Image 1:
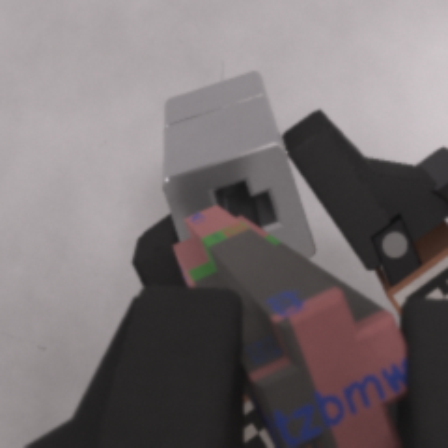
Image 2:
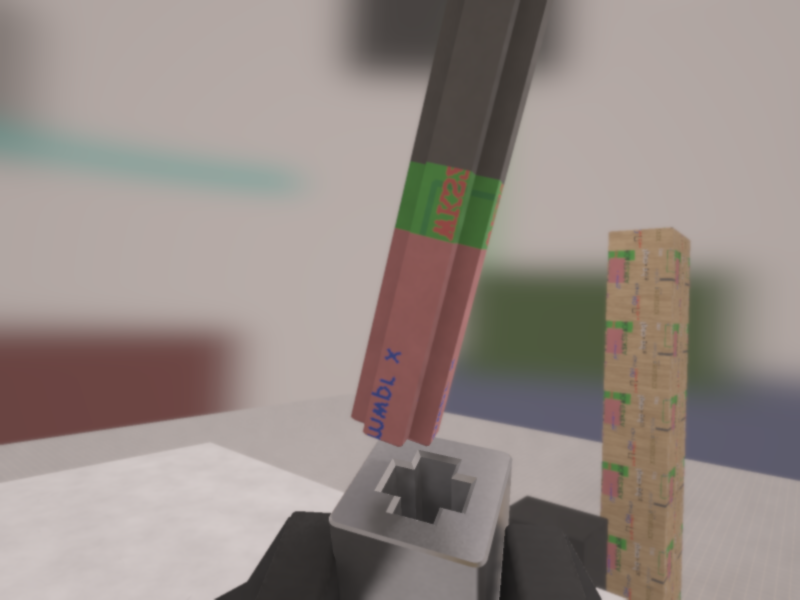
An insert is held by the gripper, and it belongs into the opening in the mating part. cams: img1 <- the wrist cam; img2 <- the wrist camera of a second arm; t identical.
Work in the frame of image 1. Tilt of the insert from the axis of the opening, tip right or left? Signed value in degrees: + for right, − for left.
-7

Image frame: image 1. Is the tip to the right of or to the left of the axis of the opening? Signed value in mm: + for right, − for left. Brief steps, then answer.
Tip at (213, 247), opening at (240, 219)
Gap along the axis ≈ 8.5 mm
Pushed straight in, it lands at (211, 223)
Its miss has a component of 29.4 px left
Scale that way ≈ 5.74 px/mm
Offset = 29.4 / 5.74 = 5.1 mm
So: -5.1

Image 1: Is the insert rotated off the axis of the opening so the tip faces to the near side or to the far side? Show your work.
If it were straight, the insert would be seen about 27° from end-on
It's seen about 9° from end-on
Its rear end leans 27 - 9 = 18° to the near side, so its tip points to the far side
So: far side

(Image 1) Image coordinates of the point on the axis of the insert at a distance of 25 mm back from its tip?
(233, 269)

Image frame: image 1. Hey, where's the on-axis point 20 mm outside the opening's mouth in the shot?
(249, 278)

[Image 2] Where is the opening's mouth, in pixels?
(426, 484)

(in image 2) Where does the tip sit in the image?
(394, 427)

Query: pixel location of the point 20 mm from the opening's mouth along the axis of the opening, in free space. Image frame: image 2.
(423, 368)

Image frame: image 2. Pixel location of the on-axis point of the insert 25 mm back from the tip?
(435, 262)

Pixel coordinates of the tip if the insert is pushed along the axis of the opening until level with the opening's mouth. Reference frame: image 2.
(397, 472)
